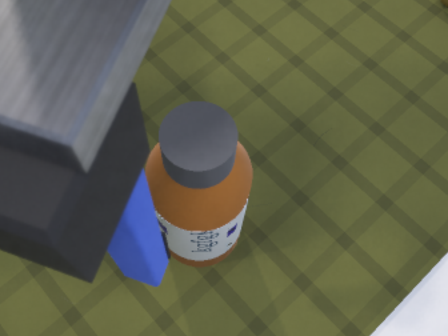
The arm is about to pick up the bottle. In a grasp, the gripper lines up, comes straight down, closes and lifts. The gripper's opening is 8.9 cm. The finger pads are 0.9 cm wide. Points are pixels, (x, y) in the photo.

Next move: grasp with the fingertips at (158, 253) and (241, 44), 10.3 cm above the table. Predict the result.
It's held firmly, and lifts cleanly.
